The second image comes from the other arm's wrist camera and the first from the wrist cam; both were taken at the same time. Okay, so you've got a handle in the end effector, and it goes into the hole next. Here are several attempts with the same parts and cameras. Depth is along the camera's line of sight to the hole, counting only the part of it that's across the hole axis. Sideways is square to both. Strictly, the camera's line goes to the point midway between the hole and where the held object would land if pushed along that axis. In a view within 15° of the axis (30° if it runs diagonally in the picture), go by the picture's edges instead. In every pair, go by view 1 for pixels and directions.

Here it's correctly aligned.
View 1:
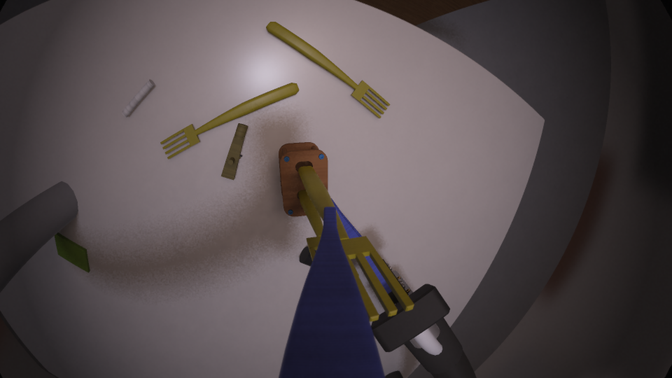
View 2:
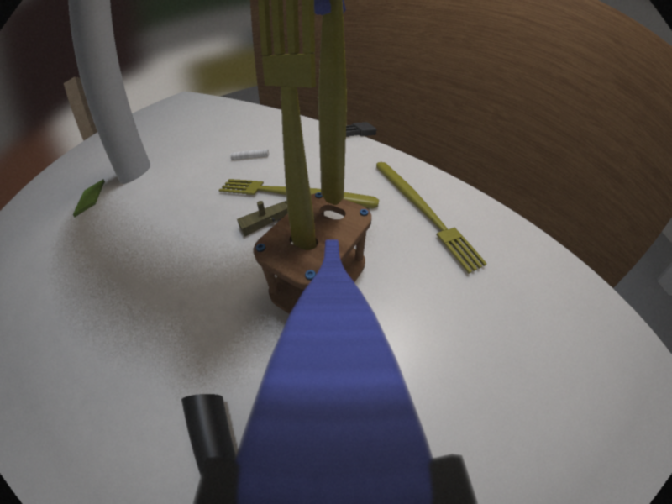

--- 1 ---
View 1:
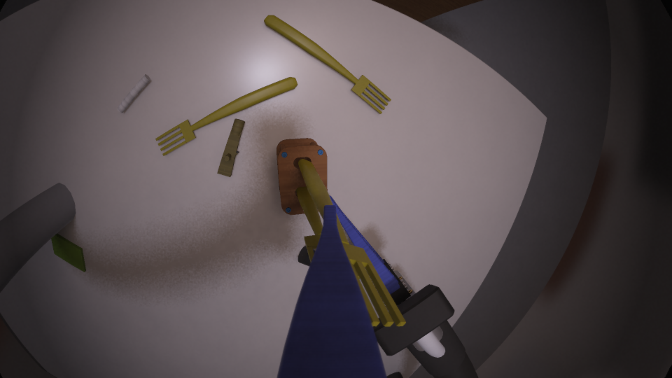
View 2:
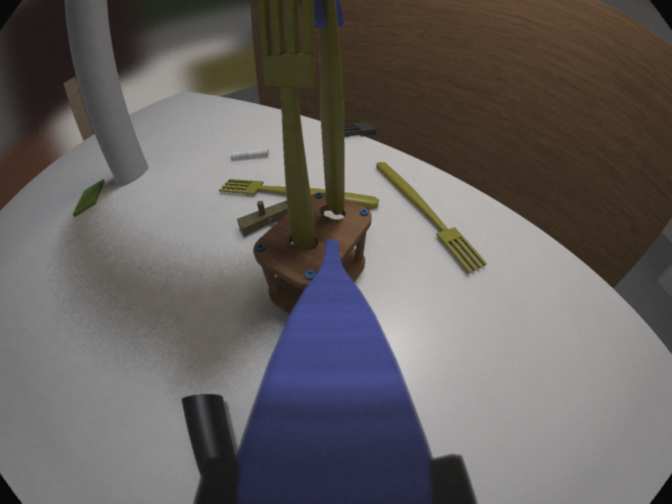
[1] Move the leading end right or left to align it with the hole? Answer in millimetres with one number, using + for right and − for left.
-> -1.6

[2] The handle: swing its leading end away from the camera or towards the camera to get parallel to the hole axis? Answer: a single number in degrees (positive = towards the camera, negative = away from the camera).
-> -3

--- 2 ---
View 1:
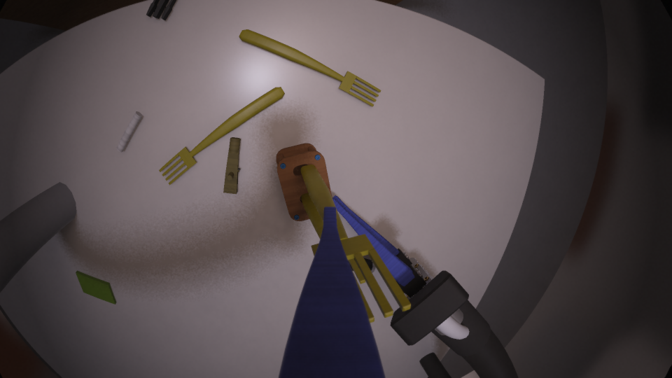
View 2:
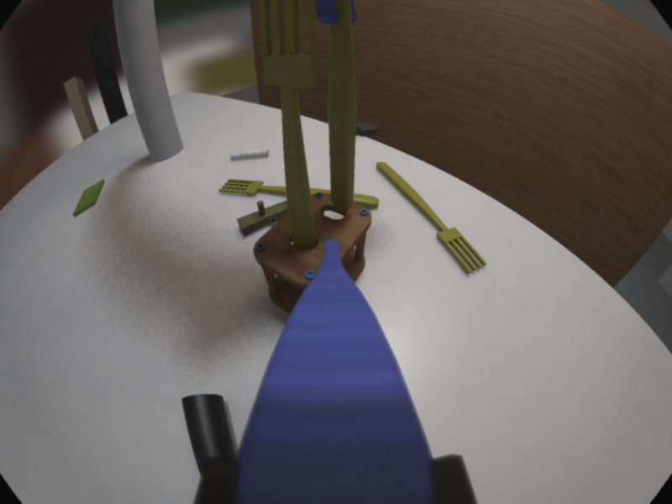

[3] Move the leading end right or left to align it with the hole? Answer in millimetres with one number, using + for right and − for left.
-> -4.8

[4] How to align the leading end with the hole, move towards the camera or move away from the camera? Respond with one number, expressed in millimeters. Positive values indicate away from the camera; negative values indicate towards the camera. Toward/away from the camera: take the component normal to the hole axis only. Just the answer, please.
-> 0.7

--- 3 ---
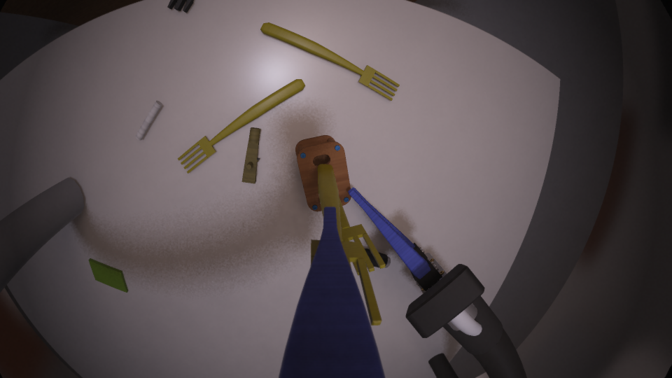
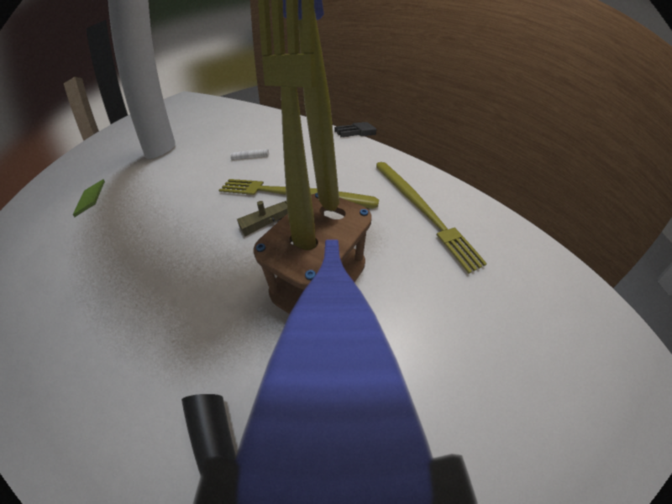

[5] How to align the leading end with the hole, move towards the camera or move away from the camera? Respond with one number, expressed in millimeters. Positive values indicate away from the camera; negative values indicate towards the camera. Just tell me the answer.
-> -4.1

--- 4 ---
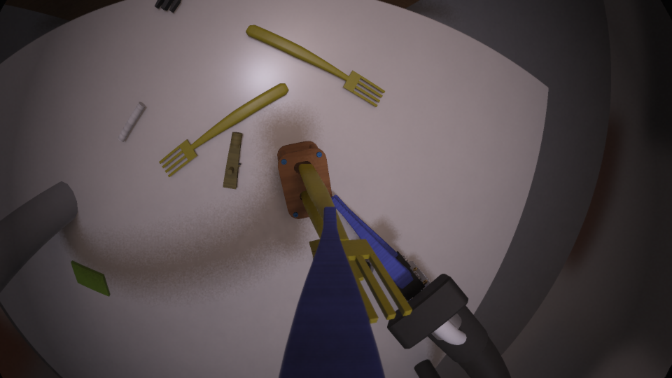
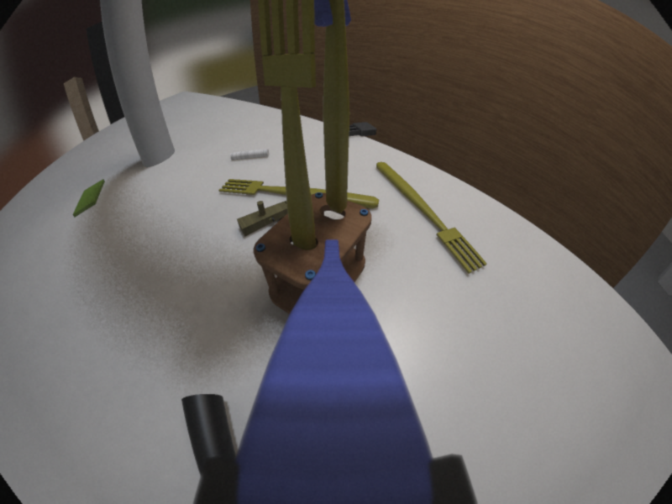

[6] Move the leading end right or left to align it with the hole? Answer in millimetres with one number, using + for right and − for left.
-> -2.0

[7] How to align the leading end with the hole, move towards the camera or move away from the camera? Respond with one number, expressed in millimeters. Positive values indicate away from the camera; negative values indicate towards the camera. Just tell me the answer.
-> 0.3

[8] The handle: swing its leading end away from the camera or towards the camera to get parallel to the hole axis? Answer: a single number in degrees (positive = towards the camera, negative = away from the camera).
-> -2

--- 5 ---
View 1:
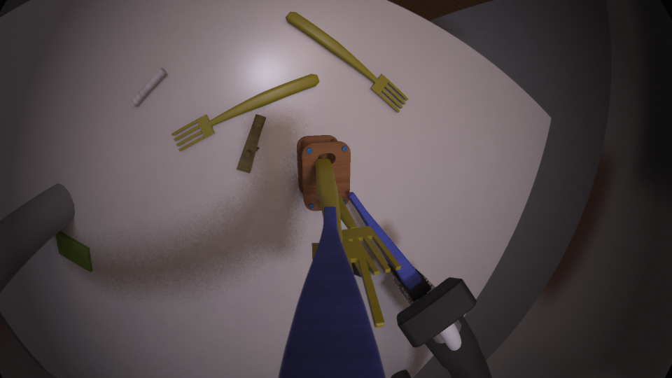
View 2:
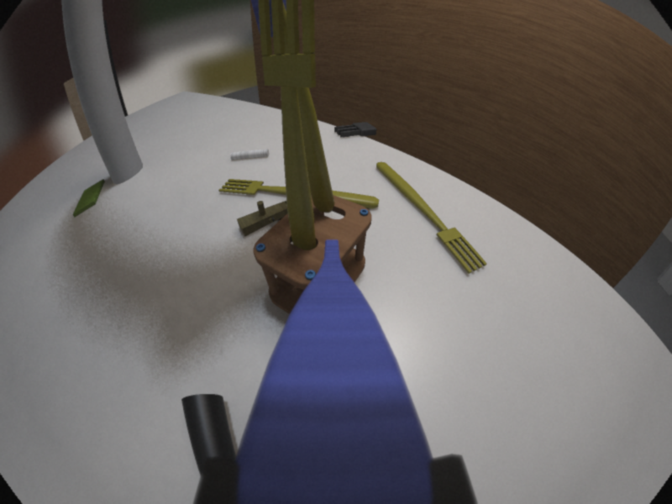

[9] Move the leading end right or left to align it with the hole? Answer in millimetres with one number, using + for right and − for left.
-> 3.3

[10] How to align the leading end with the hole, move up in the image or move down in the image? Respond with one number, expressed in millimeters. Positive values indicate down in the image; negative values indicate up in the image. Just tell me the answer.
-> -1.4

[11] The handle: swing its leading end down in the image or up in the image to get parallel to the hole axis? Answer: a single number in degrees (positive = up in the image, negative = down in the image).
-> -4
